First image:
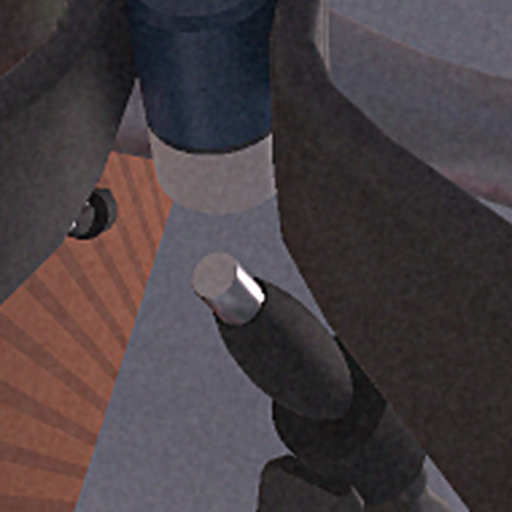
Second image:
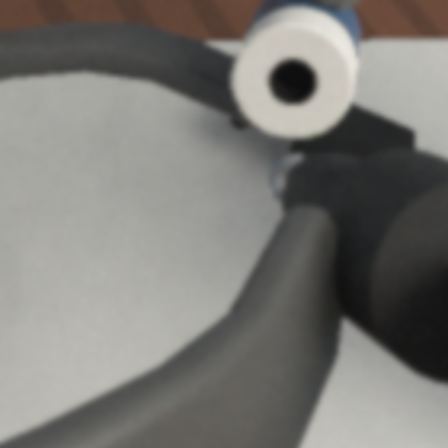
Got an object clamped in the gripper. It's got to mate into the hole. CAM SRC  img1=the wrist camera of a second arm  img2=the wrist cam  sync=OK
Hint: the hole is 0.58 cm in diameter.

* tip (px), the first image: [214, 274]
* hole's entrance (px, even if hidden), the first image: [227, 159]
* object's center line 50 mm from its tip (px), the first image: [362, 431]
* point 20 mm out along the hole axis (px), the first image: [247, 291]
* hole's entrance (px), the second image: [293, 82]
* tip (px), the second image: [293, 180]
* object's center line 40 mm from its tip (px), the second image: [411, 247]
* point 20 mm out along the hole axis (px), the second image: [279, 133]
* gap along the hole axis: 21 mm
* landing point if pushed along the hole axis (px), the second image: [306, 121]
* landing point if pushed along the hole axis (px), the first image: [191, 136]
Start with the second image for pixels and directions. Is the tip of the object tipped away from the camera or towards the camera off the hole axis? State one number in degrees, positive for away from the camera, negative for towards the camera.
+14
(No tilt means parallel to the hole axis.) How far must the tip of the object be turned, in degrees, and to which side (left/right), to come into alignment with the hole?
15 degrees, right
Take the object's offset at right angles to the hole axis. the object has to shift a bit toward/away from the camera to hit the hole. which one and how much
toward, 4 mm
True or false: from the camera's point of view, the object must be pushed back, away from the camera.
False
